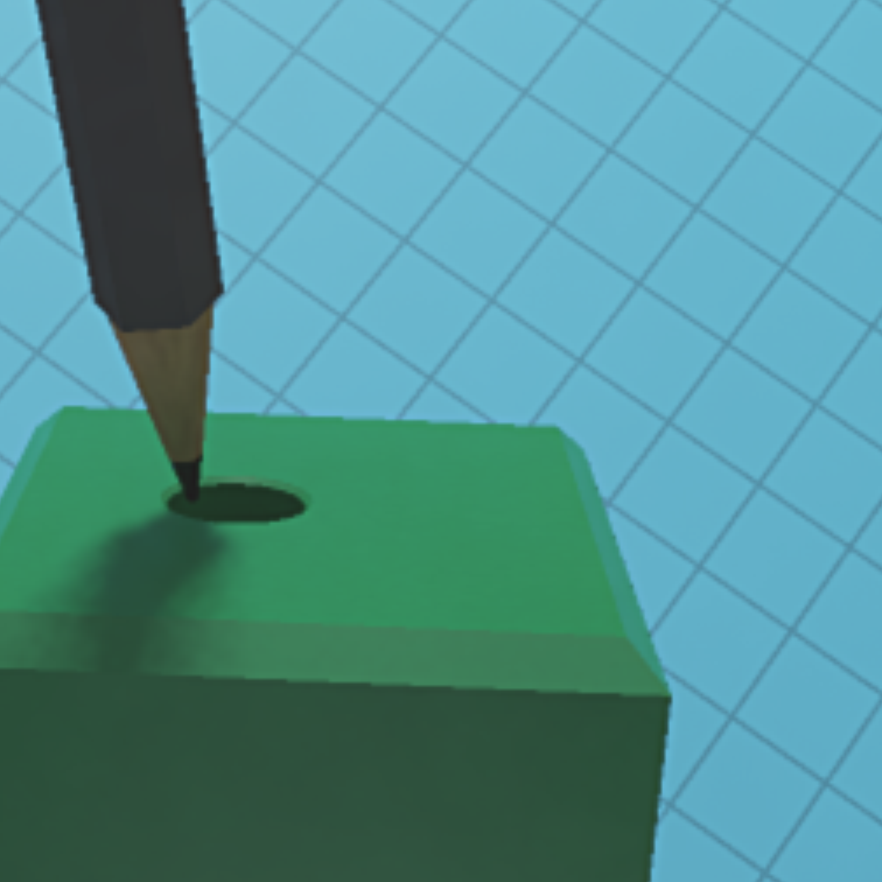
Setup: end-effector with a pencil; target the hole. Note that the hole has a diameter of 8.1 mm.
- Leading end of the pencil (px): [192, 498]
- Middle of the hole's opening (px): [236, 498]
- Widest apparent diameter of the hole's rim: 139 px
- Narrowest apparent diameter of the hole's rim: 44 px
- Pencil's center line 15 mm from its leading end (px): [155, 277]
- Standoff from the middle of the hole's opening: 0.2 mm
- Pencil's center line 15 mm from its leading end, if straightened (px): [196, 237]
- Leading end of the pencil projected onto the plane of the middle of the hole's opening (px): [192, 502]
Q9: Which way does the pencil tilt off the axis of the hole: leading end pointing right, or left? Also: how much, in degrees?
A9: 8° right
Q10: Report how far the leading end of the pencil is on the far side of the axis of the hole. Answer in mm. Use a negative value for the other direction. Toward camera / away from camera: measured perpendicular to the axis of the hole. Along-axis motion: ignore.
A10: -0.8
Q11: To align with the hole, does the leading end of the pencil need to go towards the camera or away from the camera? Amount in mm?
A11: 0.8 mm away
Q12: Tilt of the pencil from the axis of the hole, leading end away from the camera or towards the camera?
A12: Away
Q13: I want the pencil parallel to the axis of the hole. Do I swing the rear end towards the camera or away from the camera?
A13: Away
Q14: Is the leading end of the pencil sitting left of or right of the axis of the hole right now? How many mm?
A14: 2.5 mm left
